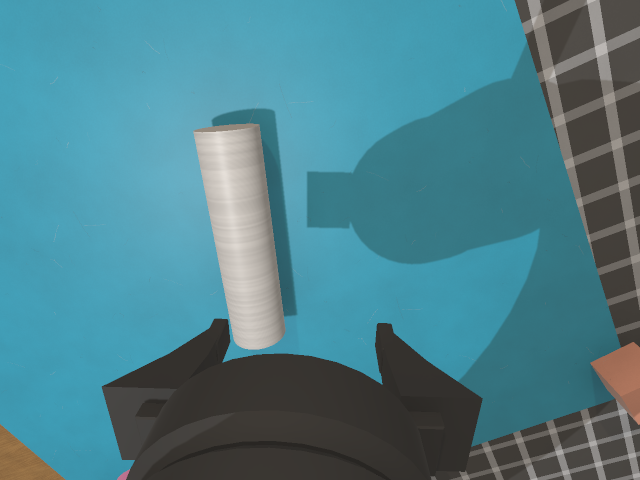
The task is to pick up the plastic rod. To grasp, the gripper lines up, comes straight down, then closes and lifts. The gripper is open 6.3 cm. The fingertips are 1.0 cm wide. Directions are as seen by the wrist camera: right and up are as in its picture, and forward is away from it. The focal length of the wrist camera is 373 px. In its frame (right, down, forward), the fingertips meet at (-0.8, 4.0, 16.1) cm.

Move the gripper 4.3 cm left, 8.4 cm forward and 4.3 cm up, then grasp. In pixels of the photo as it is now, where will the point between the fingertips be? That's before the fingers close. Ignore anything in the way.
(242, 235)

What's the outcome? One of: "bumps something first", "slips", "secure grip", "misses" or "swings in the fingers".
secure grip

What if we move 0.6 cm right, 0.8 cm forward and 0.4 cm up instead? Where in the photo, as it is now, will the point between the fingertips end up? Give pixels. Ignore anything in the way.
(316, 319)

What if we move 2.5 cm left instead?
(244, 332)

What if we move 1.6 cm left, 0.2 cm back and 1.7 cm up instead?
(264, 294)

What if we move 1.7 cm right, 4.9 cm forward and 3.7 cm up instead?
(336, 244)

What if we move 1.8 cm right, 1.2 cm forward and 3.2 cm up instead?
(343, 258)

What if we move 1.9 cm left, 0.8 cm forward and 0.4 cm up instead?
(262, 319)

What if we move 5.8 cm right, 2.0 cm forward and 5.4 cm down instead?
(423, 433)

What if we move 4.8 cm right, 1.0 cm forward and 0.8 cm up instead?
(409, 309)
